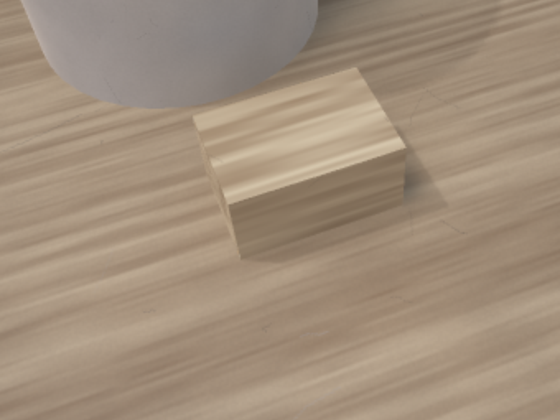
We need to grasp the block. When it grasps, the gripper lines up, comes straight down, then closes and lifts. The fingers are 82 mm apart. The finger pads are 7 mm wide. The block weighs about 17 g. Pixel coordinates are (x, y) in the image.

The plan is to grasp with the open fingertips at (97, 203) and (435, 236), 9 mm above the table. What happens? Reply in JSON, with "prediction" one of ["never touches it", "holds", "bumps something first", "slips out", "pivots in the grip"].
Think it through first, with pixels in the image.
Way in: clear.
The fingers overlap it by 13 mm from their tips.
They meet a corner or a slope.
That's too steep for friction to hold.
Answer: {"prediction": "slips out"}
